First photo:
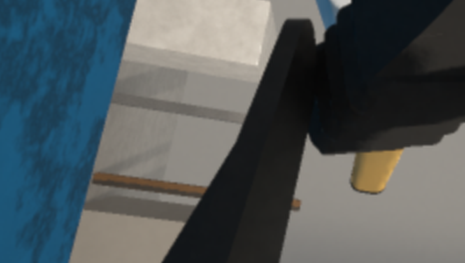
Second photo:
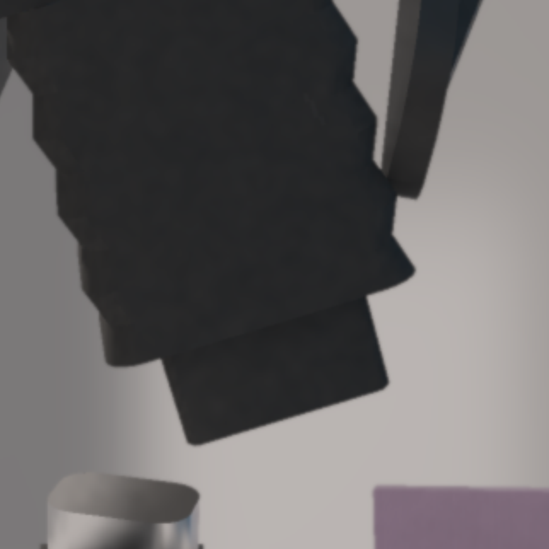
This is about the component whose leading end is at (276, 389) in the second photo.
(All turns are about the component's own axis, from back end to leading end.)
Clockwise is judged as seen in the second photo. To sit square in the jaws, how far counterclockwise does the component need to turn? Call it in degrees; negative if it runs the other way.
-13

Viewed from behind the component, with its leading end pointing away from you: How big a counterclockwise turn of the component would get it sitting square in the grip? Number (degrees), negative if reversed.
-13

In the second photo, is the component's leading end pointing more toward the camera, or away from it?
away

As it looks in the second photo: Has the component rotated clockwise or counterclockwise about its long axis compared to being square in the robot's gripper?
counterclockwise
